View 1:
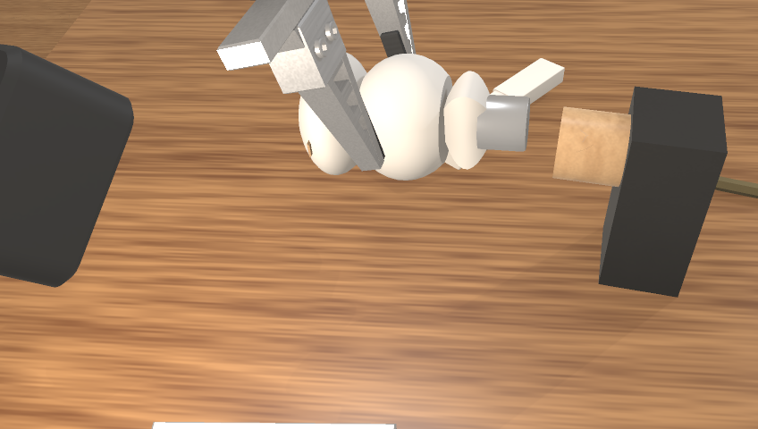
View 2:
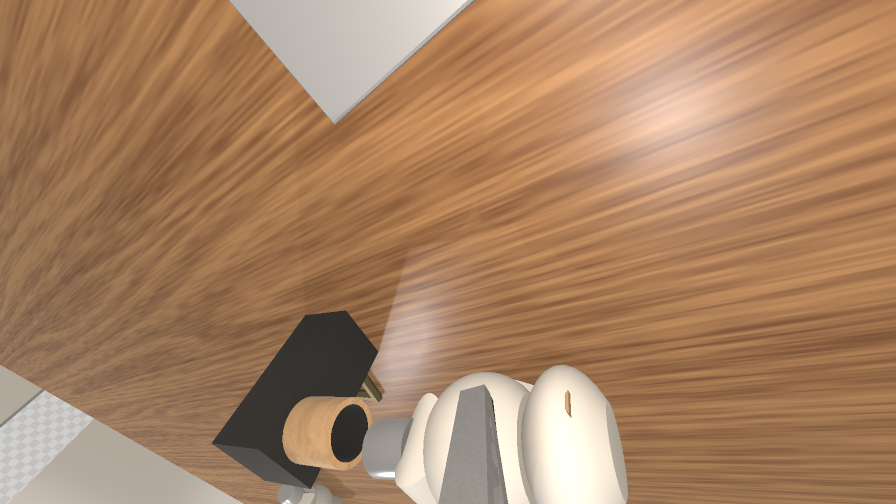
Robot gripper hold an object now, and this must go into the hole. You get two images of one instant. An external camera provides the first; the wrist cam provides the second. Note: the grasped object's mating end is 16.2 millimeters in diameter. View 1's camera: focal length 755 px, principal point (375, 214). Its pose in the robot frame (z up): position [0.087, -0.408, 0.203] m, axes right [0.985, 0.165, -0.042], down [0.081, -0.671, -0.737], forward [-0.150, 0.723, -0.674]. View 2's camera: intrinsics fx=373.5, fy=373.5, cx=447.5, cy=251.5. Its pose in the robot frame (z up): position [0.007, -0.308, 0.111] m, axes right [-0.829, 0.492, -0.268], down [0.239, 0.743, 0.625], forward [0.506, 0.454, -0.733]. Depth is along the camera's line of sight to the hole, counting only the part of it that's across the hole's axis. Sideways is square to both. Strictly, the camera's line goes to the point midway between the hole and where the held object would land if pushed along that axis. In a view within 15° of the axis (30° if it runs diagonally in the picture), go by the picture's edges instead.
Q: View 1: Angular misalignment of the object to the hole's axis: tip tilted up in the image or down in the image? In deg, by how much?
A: 3.9° up

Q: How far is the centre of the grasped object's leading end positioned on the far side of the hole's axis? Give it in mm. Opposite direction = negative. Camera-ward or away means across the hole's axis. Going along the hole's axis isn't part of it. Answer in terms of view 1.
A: +2.5

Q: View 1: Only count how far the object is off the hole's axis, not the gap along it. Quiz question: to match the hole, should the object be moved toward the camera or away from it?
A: Toward it

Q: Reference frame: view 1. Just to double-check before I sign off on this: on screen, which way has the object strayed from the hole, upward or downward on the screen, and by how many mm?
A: Upward, 4.1 mm
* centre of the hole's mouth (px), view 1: (558, 142)
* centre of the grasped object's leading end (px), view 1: (527, 124)
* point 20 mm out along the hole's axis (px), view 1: (489, 133)
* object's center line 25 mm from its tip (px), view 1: (443, 119)
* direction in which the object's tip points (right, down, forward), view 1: [0.97, 0.08, -0.24]
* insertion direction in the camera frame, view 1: [0.96, 0.15, -0.23]
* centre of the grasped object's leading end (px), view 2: (378, 447)
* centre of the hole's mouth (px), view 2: (350, 432)
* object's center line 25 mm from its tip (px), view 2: (451, 448)
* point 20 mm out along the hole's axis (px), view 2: (402, 436)
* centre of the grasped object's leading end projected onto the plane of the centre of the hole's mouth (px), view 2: (355, 445)
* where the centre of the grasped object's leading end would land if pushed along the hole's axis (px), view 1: (560, 128)
